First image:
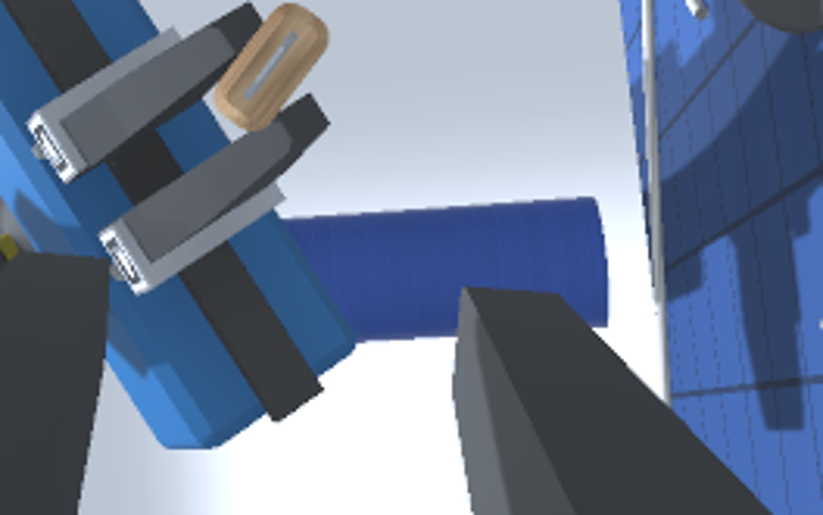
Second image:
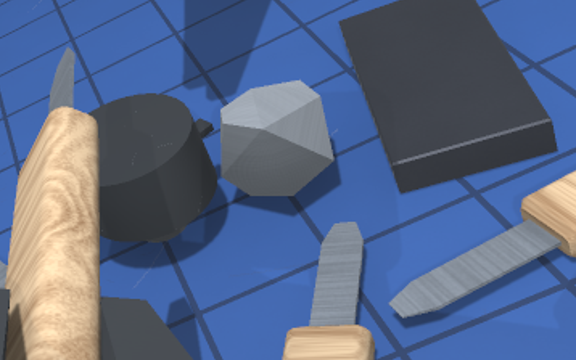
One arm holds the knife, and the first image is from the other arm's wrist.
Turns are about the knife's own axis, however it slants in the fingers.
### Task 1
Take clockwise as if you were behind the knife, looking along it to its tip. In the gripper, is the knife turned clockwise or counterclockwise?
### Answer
clockwise
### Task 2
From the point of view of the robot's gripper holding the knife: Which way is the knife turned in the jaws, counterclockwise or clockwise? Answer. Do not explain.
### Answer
clockwise
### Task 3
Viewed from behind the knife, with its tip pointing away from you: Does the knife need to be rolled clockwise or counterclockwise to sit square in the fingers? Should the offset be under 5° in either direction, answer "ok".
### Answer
counterclockwise
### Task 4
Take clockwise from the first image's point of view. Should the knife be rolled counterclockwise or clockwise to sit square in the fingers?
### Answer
clockwise
